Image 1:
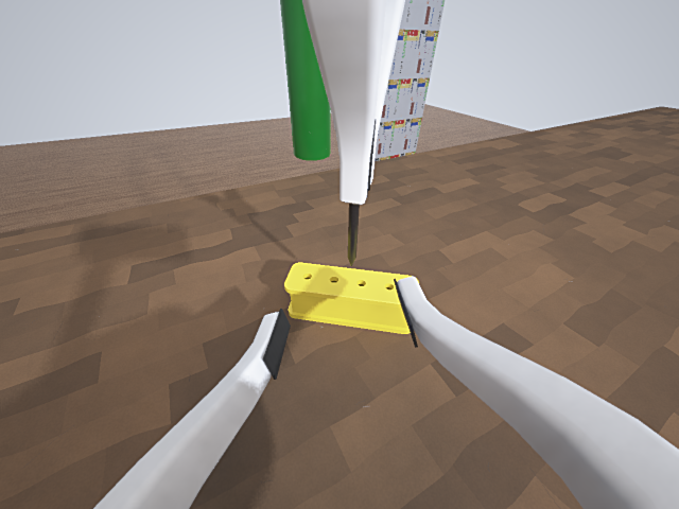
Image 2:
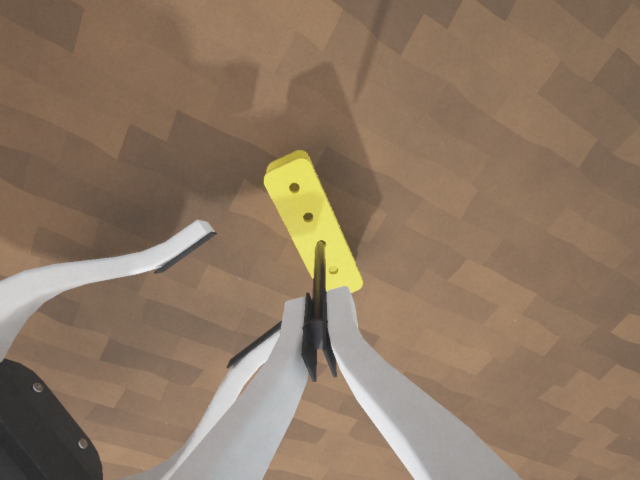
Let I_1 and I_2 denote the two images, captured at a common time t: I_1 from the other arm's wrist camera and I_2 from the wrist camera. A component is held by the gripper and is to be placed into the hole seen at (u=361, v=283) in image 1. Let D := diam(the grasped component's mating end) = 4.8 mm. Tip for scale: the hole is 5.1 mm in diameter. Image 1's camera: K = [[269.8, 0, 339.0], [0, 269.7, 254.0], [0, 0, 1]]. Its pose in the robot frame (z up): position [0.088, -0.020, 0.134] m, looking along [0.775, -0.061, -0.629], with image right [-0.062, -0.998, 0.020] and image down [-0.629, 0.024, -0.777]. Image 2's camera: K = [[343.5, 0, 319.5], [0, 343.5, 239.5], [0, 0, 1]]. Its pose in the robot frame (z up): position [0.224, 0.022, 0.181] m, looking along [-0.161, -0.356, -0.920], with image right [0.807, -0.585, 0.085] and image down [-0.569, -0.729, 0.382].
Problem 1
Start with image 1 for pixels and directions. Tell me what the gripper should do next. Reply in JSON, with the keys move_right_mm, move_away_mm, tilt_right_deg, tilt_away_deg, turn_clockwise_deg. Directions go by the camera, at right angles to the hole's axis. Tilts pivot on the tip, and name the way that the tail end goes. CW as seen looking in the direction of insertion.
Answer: {"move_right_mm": 6.3, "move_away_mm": -1.4, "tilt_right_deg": 1, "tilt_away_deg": 6, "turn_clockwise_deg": 0}
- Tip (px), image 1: [351, 265]
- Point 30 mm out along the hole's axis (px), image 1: [365, 240]
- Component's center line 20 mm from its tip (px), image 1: [352, 238]
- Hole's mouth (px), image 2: [321, 244]
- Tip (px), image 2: [320, 241]
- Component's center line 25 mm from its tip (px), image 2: [319, 268]
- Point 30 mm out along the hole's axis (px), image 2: [327, 273]
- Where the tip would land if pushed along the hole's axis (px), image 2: [318, 233]
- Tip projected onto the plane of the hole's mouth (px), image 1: [350, 280]
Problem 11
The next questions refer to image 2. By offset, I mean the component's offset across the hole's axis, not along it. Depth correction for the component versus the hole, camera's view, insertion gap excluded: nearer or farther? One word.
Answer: farther
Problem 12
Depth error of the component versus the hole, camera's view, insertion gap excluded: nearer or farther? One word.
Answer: nearer
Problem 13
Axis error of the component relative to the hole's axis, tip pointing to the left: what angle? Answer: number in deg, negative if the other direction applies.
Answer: -6
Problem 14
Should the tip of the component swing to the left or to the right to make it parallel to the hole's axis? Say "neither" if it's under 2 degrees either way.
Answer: Left
